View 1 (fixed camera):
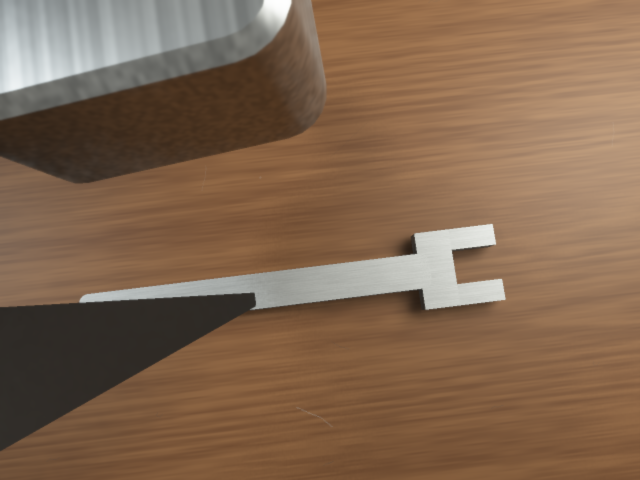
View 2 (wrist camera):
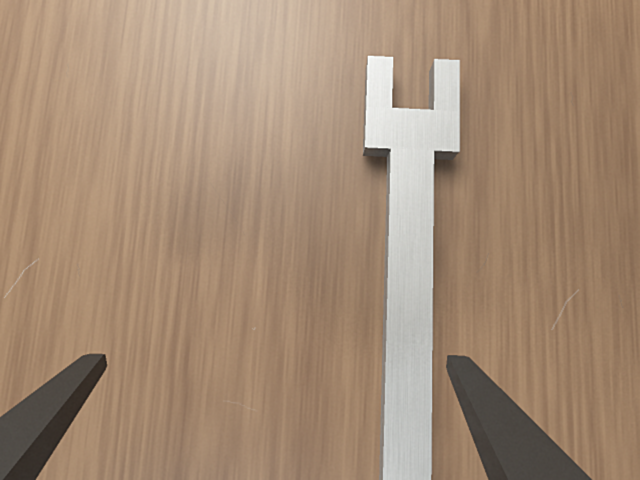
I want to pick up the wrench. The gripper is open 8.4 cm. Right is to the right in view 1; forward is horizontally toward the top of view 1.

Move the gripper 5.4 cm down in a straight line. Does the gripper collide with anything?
Yes.
